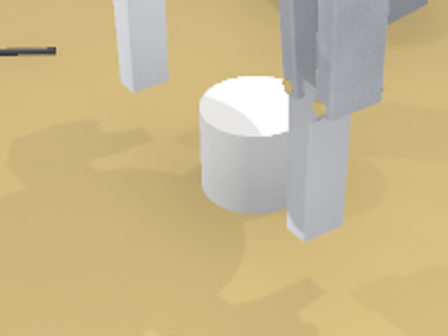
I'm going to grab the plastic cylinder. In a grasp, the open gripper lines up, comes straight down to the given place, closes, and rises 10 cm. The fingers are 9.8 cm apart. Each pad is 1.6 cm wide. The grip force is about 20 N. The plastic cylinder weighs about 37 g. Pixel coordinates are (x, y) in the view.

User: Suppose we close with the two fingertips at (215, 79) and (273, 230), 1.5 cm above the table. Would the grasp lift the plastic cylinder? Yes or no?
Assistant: Yes
